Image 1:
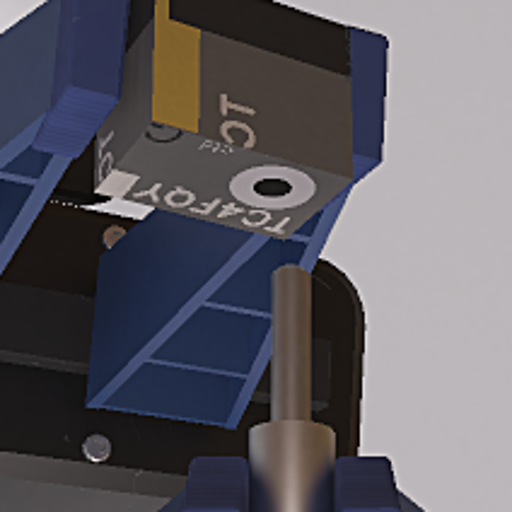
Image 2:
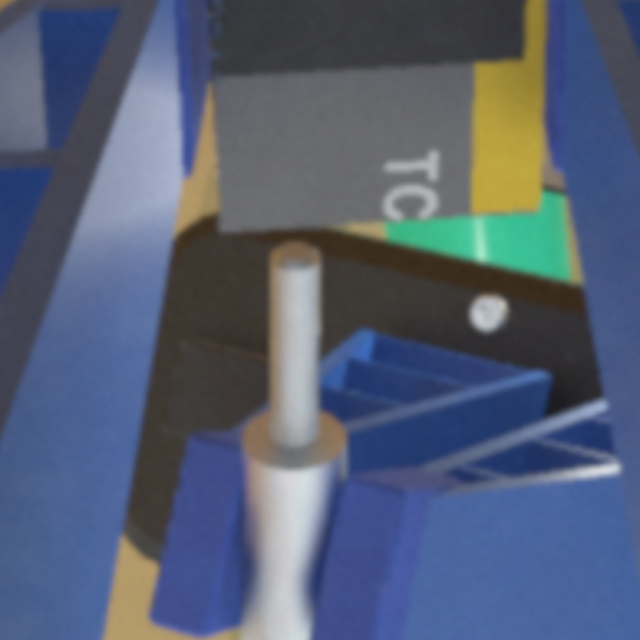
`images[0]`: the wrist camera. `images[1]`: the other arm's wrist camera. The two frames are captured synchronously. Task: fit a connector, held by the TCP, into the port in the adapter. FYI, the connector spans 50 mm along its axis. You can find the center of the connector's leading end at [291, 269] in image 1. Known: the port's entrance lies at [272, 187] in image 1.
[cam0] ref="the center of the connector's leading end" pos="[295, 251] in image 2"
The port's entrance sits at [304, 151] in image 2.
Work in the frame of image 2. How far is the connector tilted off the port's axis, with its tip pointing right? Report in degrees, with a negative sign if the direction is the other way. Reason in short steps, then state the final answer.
Tip at [295, 251]
30 mm back along its center line: [293, 555]
If it were straight, that would be at [300, 540]
The difference has a component of 7.4 px left
At about 11.59 px/mm, that's 7.4 / 11.59 = 0.6 mm
Its rear end leans asin(0.6 / 30) = 1° that way, so its tip points right
Final answer: 1

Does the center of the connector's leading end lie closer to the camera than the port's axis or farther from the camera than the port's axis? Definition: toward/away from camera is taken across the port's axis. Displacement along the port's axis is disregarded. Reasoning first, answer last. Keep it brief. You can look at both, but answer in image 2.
Image 2: tip at [295, 251], port at [304, 151]
Image 1: tip at [291, 269], port at [272, 187]
Let g be the gap along the axis, d the offset away from image 2's camera, and s the offset to the right in image 2
s ≈ -0.9 mm
In image 2 it looks 7.9 mm out along the axis: 0.85 g - 0.53 d = 7.9
In image 1 it looks 1.9 mm across the axis (right is positive): 0.4 d - 0.91 s = 1.9
Solving: g = 11.0 mm, d = 2.7 mm
Final answer: farther

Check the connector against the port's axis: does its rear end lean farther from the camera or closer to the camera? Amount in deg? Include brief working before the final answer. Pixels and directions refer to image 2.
Tip at [295, 251]
30 mm back along its center line: [293, 555]
If it were straight, that would be at [300, 540]
The difference has a component of 14.7 px closer to the camera
At about 8.21 px/mm, that's 14.7 / 8.21 = 1.8 mm
Its rear end leans asin(1.8 / 30) = 3° that way, so its tip points farther from the camera
Final answer: closer, 3 degrees
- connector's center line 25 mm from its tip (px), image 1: [291, 499]
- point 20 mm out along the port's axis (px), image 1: [273, 356]
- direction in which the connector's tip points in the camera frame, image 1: [-0.02, -0.96, 0.28]
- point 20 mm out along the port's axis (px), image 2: [307, 362]
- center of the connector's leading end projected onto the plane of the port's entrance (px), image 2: [293, 133]
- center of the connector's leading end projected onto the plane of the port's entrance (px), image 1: [290, 177]
